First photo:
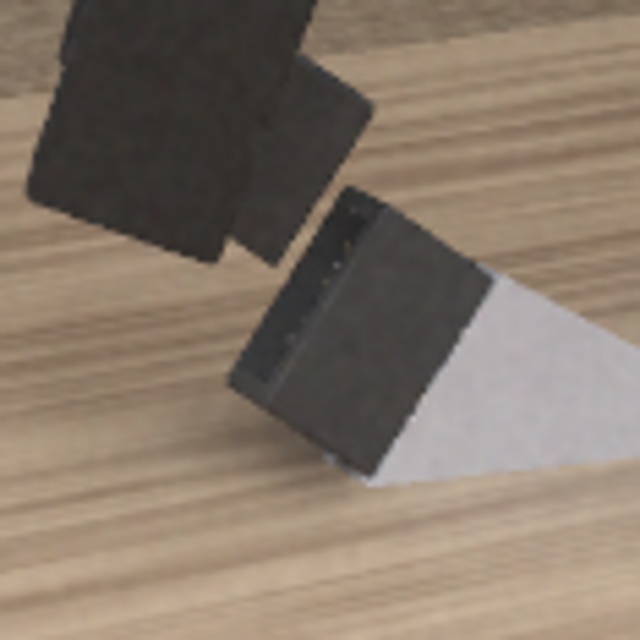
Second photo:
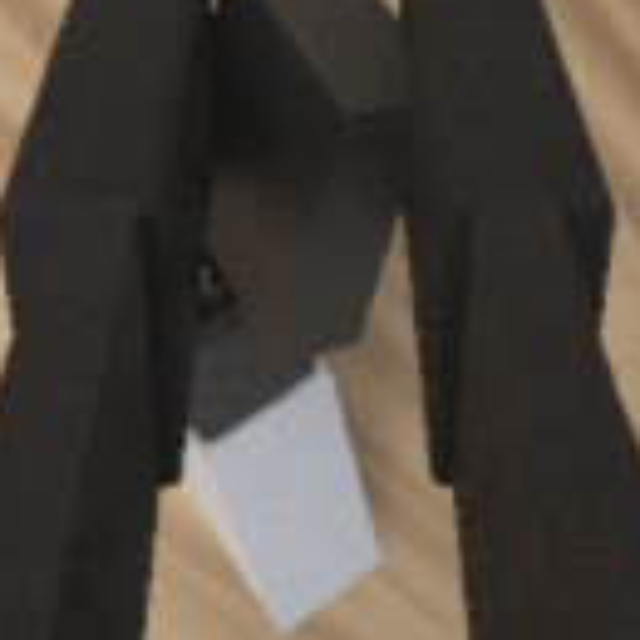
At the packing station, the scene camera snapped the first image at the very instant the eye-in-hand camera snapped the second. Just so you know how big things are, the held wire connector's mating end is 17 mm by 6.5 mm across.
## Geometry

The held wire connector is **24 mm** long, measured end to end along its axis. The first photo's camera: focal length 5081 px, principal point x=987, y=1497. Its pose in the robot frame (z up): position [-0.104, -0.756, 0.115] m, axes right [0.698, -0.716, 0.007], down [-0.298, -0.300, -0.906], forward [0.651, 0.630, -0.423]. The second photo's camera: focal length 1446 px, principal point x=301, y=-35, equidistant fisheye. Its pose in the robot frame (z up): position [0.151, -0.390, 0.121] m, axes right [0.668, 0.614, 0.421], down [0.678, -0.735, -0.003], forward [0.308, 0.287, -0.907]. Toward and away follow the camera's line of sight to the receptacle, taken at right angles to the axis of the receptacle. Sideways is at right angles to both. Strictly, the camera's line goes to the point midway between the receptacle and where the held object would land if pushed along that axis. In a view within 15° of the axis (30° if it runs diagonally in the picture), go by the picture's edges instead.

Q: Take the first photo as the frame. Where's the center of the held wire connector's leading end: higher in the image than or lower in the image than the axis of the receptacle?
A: Higher
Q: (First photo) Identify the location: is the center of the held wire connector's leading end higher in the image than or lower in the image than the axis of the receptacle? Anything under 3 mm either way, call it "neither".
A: Higher
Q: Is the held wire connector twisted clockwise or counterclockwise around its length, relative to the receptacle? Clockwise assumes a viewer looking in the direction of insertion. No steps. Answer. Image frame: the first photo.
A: Clockwise
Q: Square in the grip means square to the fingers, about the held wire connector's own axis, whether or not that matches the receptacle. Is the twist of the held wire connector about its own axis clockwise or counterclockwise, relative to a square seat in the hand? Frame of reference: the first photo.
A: Counterclockwise
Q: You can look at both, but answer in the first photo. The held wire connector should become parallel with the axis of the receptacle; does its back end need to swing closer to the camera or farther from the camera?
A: Closer
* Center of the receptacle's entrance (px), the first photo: x=303, y=293
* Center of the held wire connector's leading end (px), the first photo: x=326, y=186
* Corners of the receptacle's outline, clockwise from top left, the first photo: x=340, y=204, x=368, y=218, x=266, y=383, x=240, y=367
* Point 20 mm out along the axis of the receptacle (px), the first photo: x=130, y=175
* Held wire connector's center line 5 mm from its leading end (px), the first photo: x=280, y=155
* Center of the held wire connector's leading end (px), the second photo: x=265, y=273
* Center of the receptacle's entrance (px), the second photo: x=160, y=233
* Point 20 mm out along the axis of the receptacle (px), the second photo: x=110, y=65
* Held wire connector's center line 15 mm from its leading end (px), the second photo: x=302, y=118
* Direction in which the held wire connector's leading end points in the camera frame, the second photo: [-0.18, 0.82, 0.55]
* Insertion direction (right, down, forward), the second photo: [0.09, 0.70, 0.71]
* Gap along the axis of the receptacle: 2.2 mm
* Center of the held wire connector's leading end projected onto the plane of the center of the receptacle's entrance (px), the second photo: x=269, y=288
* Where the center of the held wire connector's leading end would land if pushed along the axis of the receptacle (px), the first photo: x=344, y=199
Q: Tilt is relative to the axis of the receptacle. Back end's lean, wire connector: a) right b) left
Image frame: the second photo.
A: a
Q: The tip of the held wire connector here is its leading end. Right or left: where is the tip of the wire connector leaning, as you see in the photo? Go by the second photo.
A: left
